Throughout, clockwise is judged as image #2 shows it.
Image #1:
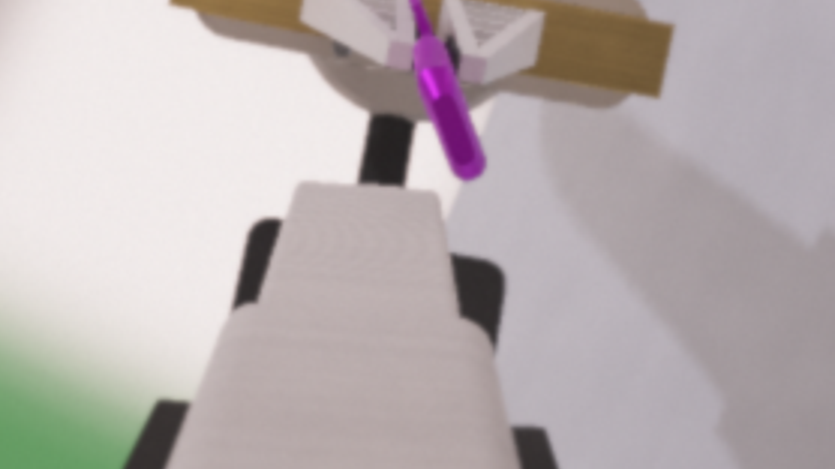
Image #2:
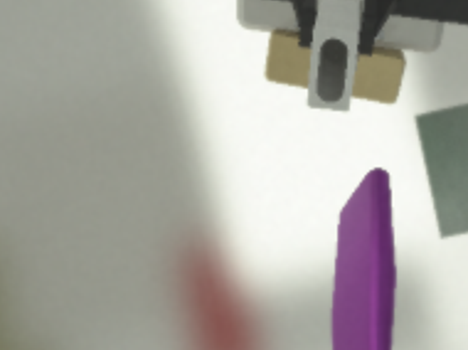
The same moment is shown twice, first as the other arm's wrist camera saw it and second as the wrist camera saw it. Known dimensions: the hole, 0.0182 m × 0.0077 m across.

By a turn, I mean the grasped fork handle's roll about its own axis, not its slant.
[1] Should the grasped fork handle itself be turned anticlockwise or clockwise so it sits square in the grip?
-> anticlockwise
